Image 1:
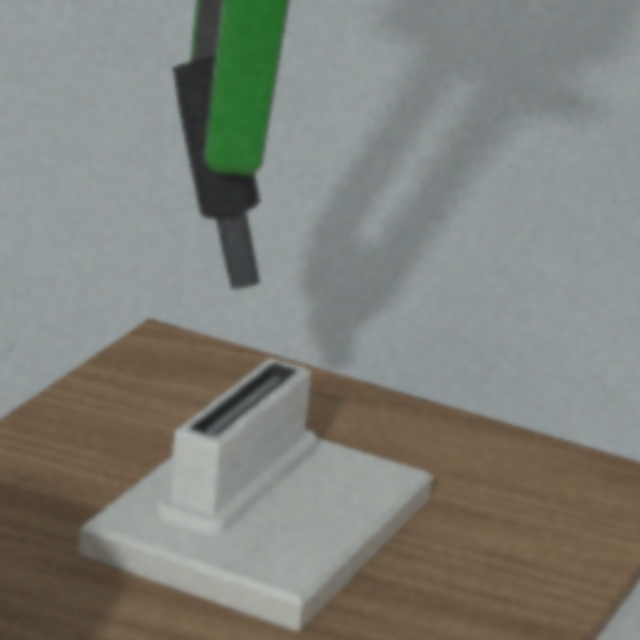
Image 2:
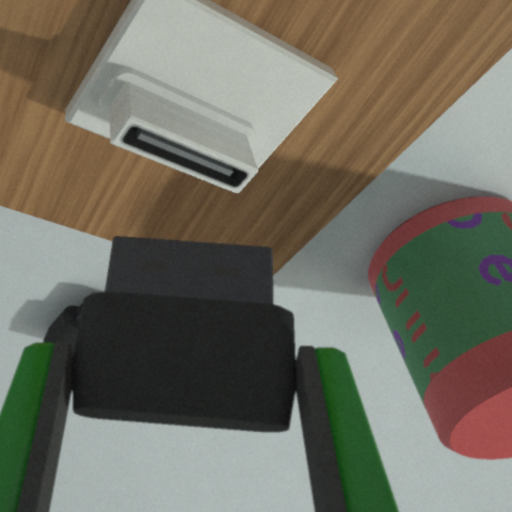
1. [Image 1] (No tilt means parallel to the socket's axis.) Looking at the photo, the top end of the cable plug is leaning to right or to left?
left
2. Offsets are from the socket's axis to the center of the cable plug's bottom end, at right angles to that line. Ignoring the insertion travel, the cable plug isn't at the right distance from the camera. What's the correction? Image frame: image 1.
Bring it closer to the camera.
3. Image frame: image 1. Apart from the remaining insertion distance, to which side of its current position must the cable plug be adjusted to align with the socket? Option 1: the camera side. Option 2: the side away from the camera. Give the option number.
1
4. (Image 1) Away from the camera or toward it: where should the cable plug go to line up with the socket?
Toward it
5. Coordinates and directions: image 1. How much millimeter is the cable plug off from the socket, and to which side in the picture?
2 mm to the left
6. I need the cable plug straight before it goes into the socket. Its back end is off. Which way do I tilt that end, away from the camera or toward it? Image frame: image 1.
Toward the camera.
